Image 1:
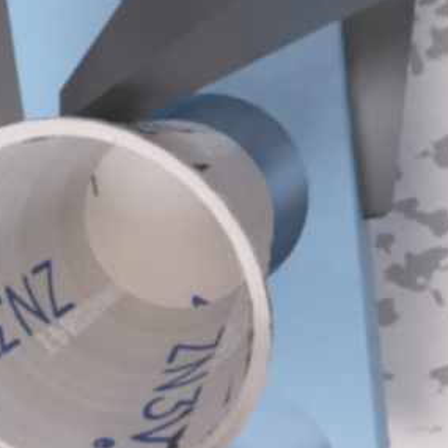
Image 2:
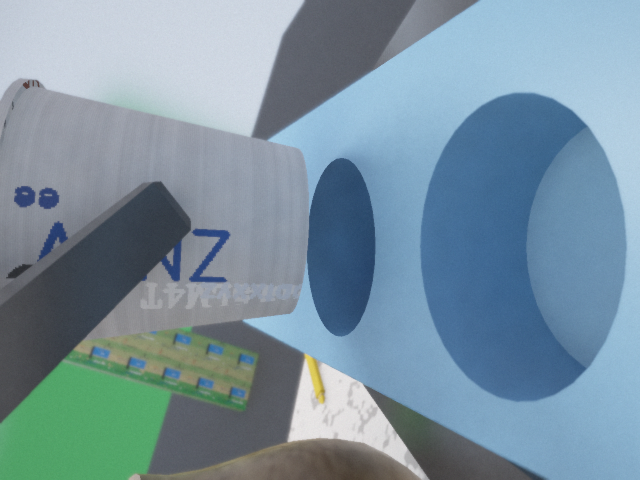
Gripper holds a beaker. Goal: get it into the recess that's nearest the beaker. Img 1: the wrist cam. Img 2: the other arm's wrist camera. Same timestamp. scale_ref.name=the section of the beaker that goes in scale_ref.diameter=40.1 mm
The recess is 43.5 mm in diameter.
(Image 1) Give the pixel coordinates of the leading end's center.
[172, 218]
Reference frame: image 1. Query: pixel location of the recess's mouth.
[201, 198]
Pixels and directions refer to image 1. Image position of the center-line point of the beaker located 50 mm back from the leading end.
[87, 299]
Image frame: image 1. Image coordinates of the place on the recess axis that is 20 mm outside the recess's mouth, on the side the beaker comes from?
[178, 208]
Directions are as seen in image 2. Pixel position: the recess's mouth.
[336, 246]
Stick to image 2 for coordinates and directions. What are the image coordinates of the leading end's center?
[291, 230]
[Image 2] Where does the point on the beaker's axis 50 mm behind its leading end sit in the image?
[71, 219]
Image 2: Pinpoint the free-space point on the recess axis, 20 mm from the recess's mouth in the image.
[256, 246]
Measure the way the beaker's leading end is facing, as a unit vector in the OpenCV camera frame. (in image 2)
[0.97, 0.05, 0.23]
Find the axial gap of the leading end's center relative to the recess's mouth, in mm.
10.7 mm
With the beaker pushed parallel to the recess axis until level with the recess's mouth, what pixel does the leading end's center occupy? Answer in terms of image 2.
[332, 231]
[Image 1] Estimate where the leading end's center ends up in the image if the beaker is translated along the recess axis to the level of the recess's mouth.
[185, 212]
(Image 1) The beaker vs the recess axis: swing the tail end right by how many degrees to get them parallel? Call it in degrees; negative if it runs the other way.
1
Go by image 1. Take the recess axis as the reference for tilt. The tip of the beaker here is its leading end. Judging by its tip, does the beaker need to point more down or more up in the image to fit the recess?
down
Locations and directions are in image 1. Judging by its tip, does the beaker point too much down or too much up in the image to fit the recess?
up
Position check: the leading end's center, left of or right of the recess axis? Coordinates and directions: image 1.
Left
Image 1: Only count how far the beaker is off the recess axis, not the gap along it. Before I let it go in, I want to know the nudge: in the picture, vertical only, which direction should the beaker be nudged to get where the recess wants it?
Up
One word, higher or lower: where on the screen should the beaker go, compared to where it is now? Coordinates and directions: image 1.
higher
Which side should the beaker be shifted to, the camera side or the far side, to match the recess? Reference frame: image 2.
The camera side, 2.7 mm.
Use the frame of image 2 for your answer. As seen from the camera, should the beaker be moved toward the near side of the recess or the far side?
near
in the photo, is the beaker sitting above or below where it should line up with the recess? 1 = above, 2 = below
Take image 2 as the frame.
1
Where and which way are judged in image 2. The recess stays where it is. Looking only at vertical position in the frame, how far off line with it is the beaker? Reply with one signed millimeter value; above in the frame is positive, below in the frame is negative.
+3.8 mm
